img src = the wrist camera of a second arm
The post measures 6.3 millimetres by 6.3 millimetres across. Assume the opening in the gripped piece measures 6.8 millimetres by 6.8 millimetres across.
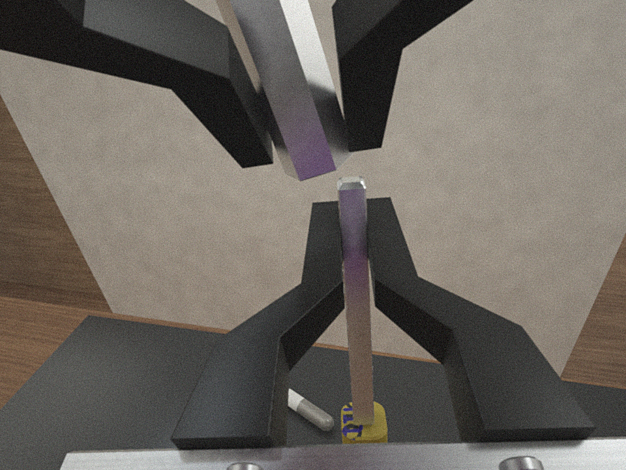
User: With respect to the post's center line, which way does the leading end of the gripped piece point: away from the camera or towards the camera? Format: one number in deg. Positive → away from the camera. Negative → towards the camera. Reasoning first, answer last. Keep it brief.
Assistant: If it were straight, the gripped piece would be seen about 75° from end-on
It's seen about 72° from end-on
Its rear end leans 75 - 72 = 3° towards the camera, so its leading end points away from the camera
Final answer: 3

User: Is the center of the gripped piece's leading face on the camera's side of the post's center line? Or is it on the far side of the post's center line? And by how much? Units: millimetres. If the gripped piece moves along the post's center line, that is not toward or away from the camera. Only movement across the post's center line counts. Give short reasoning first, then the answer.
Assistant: Leading end at (319, 164), post at (350, 179)
Gap along the axis ≈ 6.1 mm
Pushed straight on, it lands at (322, 193)
Its miss has a component of 11.4 px towards the camera
Scale that way ≈ 1.47 px/mm
Offset = 11.4 / 1.47 = 7.8 mm
Final answer: camera's side, 7.8 mm

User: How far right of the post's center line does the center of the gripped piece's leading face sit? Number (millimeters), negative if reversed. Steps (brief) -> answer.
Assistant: Leading end at (319, 164), post at (350, 179)
Gap along the axis ≈ 6.1 mm
Pushed straight on, it lands at (322, 193)
Its miss has a component of 29.5 px left
Scale that way ≈ 4.6 px/mm
Offset = 29.5 / 4.6 = 6.4 mm
Final answer: -6.4

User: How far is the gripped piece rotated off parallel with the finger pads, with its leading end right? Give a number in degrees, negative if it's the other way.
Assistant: 10

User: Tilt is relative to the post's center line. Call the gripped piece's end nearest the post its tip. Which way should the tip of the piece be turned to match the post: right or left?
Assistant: Left

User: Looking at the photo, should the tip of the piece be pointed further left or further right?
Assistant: It should be pointed further left.

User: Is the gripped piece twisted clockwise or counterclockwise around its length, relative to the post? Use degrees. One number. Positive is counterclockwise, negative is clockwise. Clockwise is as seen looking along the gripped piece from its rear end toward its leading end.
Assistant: -32

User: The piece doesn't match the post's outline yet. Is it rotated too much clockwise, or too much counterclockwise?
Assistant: It's rotated too much clockwise.
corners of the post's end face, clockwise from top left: (339, 177), (361, 175), (363, 182), (339, 184)
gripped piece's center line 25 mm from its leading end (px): (273, 34)
